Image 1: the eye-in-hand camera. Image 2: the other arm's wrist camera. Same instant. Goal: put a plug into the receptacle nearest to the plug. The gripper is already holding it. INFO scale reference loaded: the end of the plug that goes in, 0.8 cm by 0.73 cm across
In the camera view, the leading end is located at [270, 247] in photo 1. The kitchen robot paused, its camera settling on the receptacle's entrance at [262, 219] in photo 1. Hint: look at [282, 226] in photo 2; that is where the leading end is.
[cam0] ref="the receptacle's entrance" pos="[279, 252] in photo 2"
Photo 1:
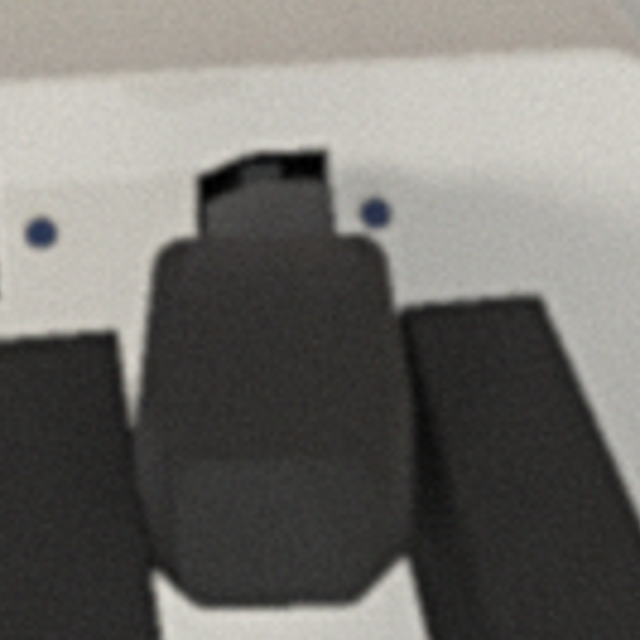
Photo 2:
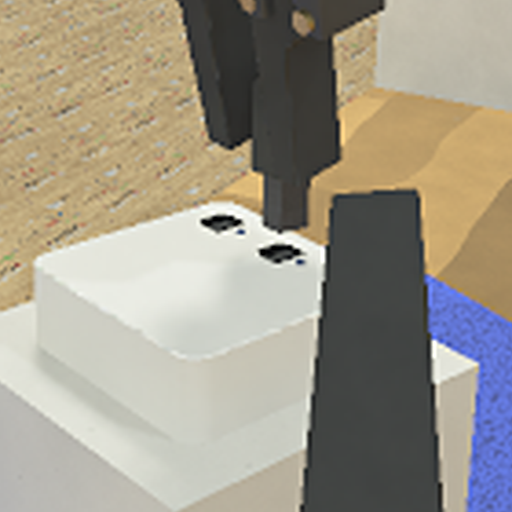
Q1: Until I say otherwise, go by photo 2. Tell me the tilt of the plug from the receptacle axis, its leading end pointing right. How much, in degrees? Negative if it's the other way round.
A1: -0.2
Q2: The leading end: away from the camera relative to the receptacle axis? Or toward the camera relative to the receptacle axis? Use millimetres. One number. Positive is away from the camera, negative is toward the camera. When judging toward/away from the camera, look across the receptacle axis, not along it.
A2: +0.6
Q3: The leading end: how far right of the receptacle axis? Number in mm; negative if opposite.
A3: +0.5
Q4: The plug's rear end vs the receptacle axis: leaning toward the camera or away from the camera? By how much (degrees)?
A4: Away, 6.8°
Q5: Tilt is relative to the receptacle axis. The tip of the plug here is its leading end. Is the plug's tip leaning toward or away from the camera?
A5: It's leaning toward the camera.
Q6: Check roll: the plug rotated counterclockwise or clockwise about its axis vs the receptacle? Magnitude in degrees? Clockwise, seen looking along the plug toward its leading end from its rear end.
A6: 0.0°
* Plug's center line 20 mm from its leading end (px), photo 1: [272, 386]
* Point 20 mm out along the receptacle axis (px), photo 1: [297, 374]
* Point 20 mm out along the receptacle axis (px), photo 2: [282, 166]
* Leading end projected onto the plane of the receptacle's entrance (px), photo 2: [282, 251]
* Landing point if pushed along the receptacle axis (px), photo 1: [260, 207]
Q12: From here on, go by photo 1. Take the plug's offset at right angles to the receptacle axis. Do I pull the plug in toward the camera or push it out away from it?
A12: Push it out away from the camera, 0.8 mm.
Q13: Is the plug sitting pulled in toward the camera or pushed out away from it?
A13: Pulled in toward the camera, 0.8 mm.
